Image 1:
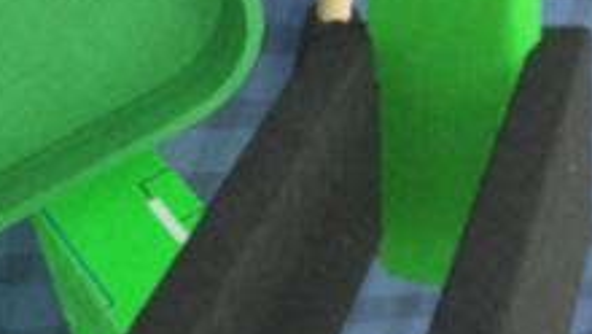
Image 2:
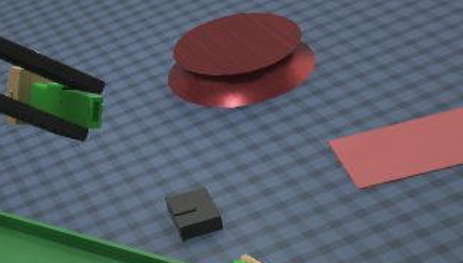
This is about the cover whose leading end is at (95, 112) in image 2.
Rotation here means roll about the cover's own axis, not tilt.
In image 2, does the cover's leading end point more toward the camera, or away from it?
Toward
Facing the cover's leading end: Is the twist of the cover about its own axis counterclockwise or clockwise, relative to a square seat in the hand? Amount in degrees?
Counterclockwise, 18.3°
